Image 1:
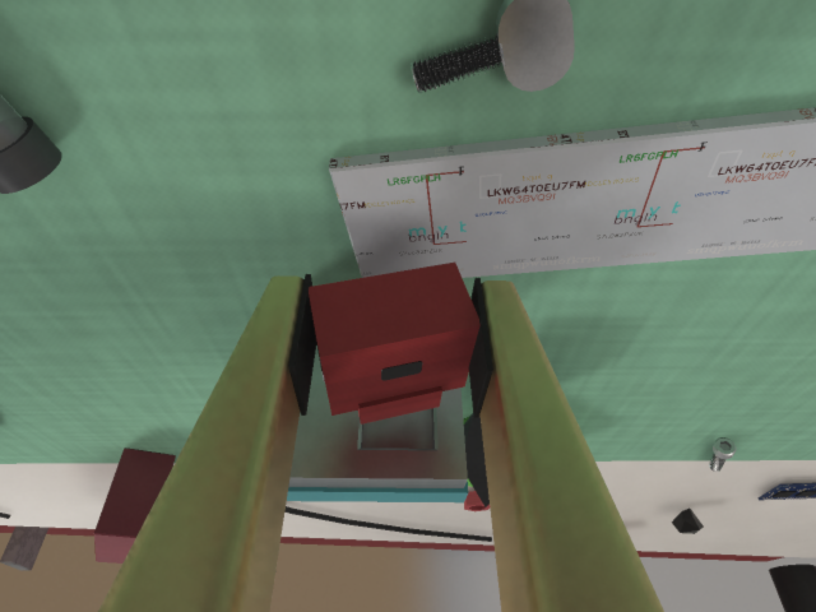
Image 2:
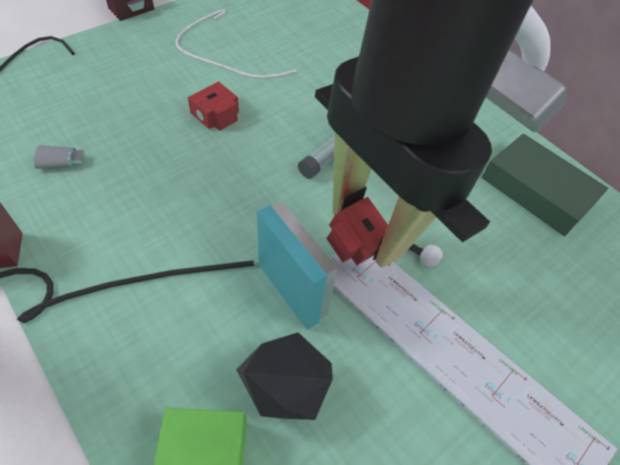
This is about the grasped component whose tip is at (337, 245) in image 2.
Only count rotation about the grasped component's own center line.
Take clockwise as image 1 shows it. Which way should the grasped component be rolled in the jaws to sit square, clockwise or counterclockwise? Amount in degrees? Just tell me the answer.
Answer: 14 degrees clockwise
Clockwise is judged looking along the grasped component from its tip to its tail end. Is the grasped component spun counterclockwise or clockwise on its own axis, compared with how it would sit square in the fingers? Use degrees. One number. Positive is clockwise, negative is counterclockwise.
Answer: 14
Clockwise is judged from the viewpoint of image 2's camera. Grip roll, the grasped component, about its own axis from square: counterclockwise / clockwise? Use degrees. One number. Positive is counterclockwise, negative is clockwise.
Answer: -14
